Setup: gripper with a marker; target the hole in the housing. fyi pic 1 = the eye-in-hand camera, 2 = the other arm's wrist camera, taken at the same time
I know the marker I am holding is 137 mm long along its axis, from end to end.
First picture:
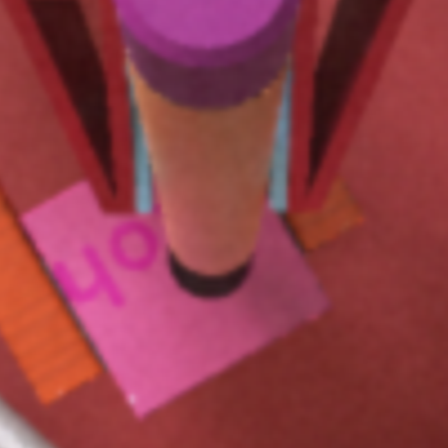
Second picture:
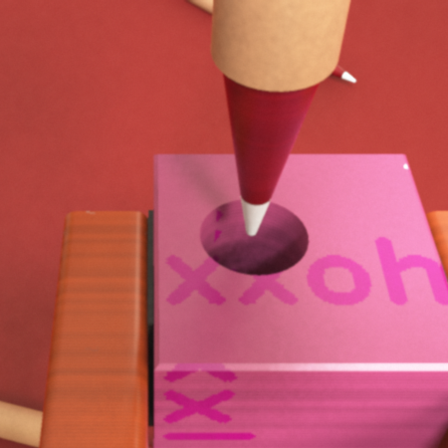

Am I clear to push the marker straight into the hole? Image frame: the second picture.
No. Tilt the marker's tail end 5° away from the camera, pivoting on its leading end. Then slide it straight in.
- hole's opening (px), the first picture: (210,256)
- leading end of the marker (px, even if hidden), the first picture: (213,255)
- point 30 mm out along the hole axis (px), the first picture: (216,244)
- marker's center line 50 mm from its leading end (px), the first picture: (212,200)
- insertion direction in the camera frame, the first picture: [-0.01, 0.04, 1.00]
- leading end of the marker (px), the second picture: (251,231)
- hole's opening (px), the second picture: (254,235)
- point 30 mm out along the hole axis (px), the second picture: (284,2)
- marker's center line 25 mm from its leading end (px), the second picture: (273,56)
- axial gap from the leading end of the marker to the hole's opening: 0.6 mm
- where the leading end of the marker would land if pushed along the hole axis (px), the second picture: (250,235)
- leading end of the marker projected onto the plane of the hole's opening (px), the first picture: (213,255)
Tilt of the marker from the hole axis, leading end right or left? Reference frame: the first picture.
right
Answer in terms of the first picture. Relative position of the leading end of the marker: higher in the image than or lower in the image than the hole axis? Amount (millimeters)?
higher, 0.2 mm
